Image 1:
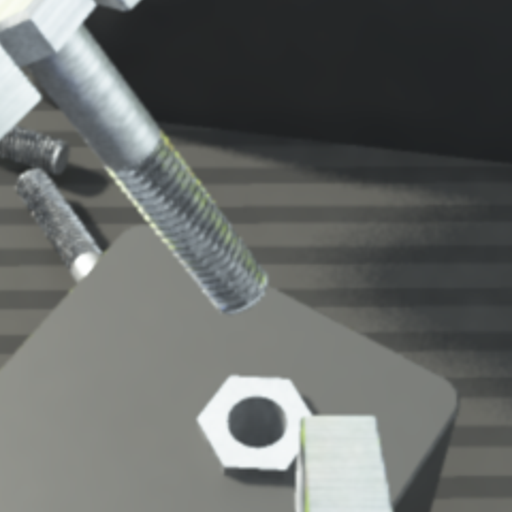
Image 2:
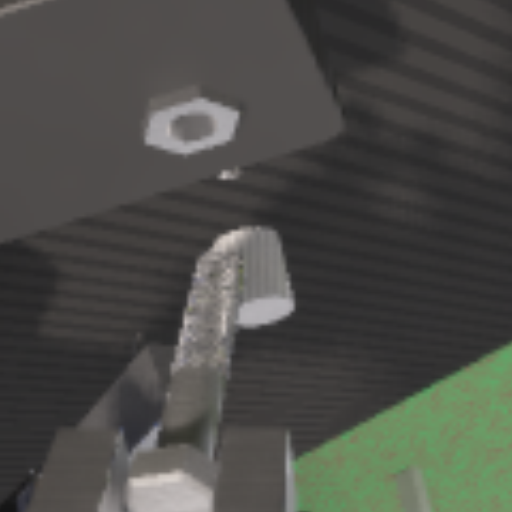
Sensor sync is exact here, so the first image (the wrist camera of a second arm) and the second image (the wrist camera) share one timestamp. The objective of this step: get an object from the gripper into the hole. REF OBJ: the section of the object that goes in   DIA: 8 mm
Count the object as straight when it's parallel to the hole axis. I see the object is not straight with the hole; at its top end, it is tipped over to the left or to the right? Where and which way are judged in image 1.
It is tipped to the left.
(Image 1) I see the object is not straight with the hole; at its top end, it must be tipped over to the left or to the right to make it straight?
It must be tipped to the right.
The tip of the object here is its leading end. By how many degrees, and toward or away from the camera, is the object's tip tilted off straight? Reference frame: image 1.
10 degrees, toward the camera.
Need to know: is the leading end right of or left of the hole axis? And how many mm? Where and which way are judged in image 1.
3 mm left
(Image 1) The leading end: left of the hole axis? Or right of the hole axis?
Left
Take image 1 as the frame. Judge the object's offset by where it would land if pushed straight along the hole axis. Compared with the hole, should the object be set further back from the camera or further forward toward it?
Further forward
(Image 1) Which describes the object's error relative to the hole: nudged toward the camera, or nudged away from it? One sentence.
It's nudged away from the camera.
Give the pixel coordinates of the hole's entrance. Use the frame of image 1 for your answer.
(257, 421)
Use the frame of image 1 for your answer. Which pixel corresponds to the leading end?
(242, 292)
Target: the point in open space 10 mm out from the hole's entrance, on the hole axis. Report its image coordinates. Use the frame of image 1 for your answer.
(258, 385)
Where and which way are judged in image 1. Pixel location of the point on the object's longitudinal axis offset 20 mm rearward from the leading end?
(162, 186)
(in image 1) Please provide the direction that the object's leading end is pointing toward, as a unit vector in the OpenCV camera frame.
[0.49, 0.61, 0.62]
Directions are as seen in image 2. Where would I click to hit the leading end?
(222, 266)
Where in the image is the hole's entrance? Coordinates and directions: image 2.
(192, 127)
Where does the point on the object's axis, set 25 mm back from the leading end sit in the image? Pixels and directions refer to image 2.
(200, 373)
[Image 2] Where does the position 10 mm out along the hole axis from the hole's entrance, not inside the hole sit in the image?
(203, 178)
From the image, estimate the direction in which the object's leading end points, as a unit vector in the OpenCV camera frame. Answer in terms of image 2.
[0.00, -0.68, 0.73]
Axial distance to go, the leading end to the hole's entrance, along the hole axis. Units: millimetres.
28 mm
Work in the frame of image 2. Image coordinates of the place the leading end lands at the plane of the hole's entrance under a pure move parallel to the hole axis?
(190, 116)
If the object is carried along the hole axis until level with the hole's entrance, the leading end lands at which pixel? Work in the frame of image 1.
(240, 405)
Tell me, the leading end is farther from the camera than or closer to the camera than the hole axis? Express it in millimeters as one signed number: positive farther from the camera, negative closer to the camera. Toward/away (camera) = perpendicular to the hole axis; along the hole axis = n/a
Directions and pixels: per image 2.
-4
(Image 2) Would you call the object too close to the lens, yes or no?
Yes
